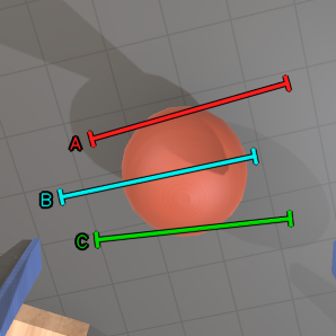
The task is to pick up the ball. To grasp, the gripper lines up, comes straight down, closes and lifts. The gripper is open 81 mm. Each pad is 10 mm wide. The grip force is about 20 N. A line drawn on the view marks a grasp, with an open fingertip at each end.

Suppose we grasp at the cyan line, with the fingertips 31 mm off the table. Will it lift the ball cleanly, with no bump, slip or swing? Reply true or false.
true
